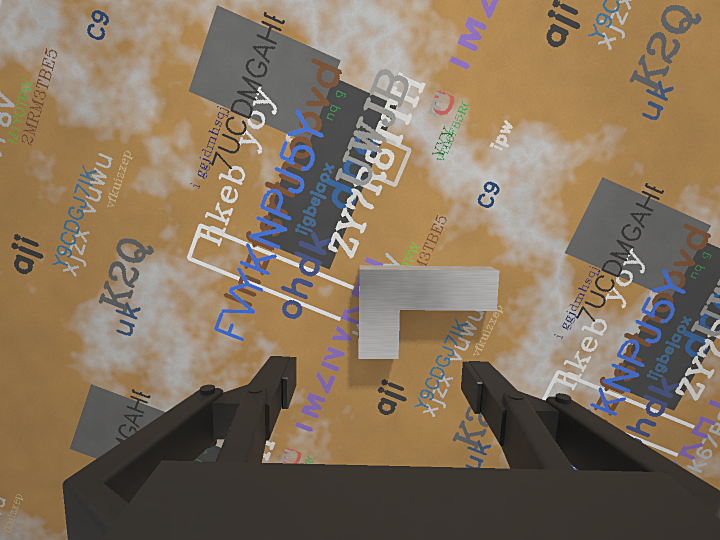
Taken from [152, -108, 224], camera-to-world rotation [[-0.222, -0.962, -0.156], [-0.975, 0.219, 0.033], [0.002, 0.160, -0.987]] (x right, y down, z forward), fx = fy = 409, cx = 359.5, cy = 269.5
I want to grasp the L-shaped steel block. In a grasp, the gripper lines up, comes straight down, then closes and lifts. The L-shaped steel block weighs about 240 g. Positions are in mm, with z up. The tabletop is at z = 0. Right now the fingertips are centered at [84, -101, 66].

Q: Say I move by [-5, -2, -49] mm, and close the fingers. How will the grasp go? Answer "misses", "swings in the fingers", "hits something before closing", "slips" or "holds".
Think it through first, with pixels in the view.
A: Open fingertips: [316, 341] and [443, 344]
Their height above the table: 17 mm
Way in: clear.
Between the pads: nothing. They close 2 mm short of it.
Answer: misses

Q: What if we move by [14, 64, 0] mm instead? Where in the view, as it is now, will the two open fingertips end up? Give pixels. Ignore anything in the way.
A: [134, 372] and [299, 376]

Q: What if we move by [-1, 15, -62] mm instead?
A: [288, 332] and [408, 335]
